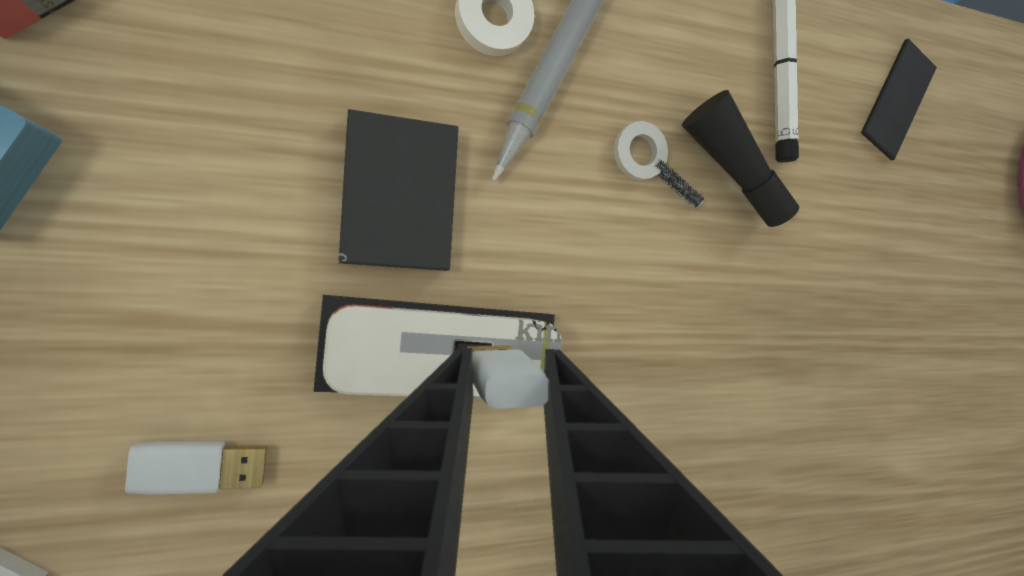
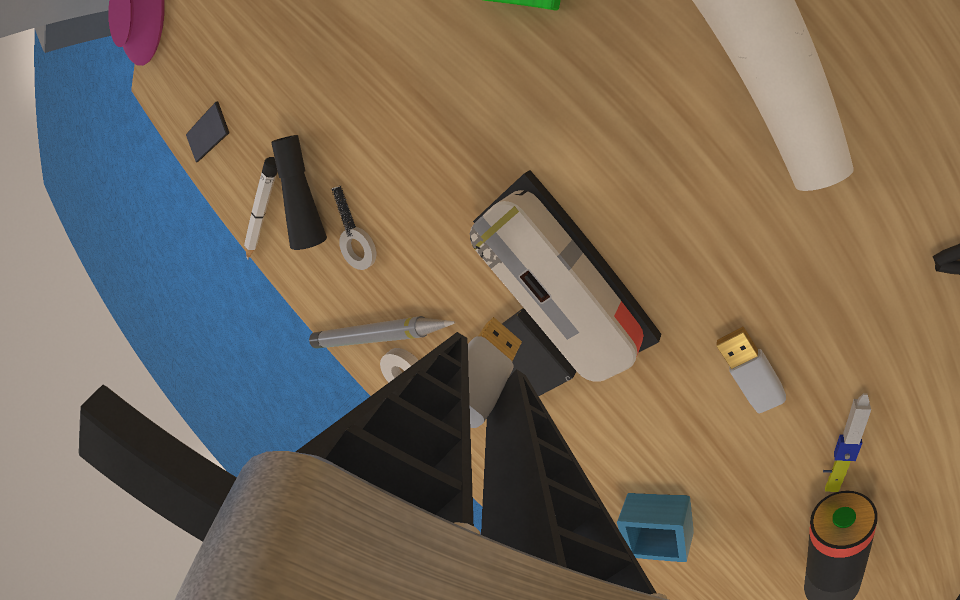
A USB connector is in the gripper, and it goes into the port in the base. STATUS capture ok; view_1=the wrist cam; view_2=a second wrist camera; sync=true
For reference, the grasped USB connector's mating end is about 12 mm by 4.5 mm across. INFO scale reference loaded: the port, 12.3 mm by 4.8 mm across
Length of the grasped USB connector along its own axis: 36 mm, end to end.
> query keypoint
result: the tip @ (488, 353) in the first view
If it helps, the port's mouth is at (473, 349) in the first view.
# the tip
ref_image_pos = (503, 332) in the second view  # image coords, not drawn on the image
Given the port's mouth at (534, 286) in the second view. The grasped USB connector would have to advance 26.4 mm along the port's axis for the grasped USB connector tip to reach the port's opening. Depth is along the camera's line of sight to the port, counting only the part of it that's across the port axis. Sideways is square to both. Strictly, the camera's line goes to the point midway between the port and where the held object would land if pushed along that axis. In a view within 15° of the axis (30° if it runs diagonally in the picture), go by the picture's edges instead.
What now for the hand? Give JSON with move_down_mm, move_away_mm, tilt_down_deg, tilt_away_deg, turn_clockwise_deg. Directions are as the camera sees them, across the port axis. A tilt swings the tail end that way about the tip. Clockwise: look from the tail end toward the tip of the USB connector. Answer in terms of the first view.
{"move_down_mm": 0.8, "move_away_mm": 3.0, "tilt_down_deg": -7, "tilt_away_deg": 3, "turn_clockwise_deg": 6}

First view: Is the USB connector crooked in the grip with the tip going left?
Yes
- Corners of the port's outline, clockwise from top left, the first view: (454, 340), (492, 343), (490, 357), (453, 355)
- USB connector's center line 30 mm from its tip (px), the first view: (511, 383)
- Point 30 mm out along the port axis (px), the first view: (500, 363)
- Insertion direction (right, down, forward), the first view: [-0.31, -0.02, 0.95]
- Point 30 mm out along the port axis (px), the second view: (497, 330)
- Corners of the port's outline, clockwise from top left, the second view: (519, 276), (528, 269), (550, 296), (541, 302)
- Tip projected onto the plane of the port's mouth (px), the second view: (536, 294)
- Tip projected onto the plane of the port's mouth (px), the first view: (465, 343)

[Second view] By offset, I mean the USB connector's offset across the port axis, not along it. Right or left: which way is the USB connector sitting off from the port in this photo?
right

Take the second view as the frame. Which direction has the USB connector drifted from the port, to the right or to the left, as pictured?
It has drifted to the right.

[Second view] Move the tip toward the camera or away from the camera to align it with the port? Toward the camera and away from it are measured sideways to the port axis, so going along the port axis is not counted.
Toward
